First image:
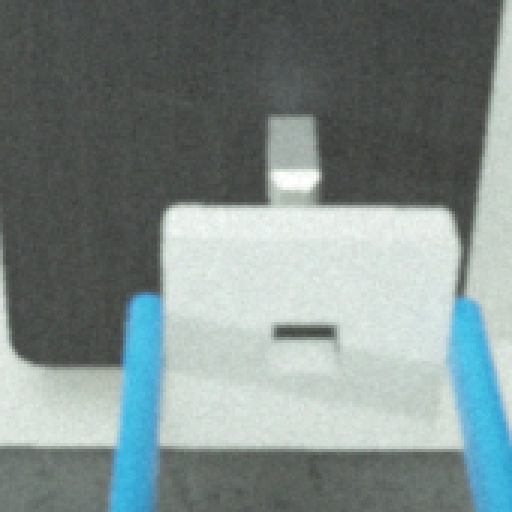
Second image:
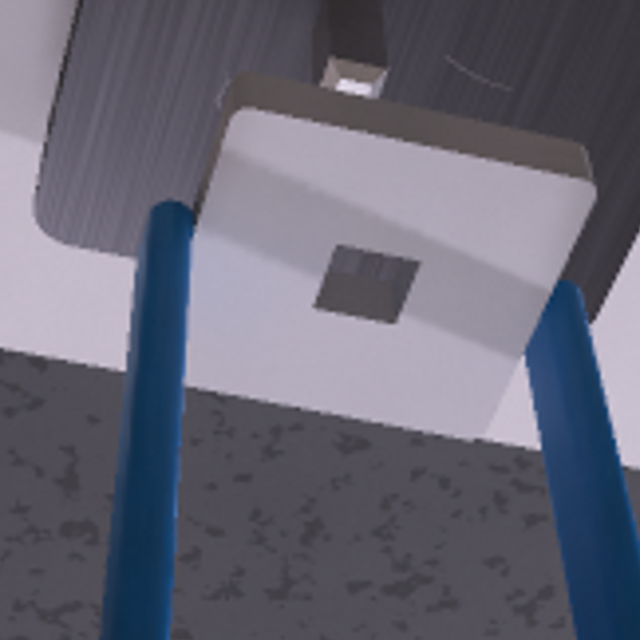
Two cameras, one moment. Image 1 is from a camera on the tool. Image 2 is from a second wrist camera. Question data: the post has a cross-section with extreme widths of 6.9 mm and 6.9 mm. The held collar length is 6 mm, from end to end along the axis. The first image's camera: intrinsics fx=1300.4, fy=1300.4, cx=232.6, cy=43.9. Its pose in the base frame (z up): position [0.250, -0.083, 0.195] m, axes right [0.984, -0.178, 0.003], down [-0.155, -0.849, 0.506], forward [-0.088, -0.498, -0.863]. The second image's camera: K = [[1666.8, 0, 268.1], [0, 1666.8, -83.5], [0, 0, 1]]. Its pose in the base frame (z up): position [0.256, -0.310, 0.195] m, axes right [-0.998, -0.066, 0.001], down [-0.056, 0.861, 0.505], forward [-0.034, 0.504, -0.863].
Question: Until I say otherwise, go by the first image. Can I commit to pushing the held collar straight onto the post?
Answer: Yes. It's lined up and straight, so guide it straight on.
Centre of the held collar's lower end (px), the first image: (303, 315)
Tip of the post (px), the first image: (295, 197)
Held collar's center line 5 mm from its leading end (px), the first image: (305, 342)
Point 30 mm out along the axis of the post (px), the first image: (305, 342)
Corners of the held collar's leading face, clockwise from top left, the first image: (164, 205), (453, 207), (427, 414), (168, 412)
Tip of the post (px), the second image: (351, 95)
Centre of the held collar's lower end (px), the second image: (363, 242)
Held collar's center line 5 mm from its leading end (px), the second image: (365, 277)
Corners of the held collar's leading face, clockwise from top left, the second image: (236, 65), (591, 143), (475, 398), (152, 335)
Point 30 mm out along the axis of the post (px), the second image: (365, 278)
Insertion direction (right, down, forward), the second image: [0.00, -0.51, 0.86]
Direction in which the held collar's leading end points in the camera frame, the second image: [0.00, -0.50, 0.86]
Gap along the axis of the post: 25 mm
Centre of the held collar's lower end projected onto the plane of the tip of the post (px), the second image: (352, 94)
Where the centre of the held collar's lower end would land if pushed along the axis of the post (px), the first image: (294, 198)

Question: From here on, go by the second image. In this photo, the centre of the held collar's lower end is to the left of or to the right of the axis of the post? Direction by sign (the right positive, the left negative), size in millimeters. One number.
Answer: 0
